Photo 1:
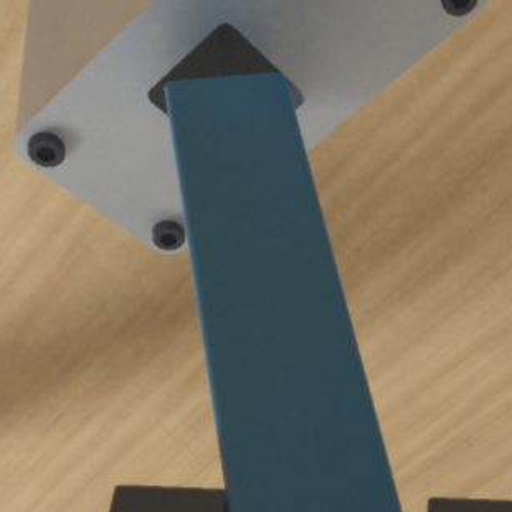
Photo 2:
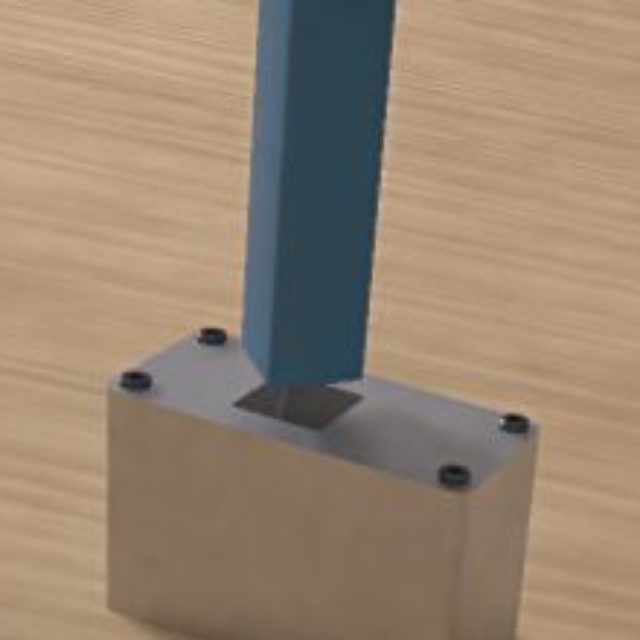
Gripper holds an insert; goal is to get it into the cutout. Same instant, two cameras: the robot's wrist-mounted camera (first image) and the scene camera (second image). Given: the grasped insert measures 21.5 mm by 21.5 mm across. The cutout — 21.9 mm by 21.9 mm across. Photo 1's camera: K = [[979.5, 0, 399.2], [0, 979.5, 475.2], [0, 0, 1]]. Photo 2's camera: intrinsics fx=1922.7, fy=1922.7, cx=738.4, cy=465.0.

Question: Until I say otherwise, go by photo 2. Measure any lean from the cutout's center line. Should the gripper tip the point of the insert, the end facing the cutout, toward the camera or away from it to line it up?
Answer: Toward the camera
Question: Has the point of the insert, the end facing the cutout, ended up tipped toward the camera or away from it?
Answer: Away from it
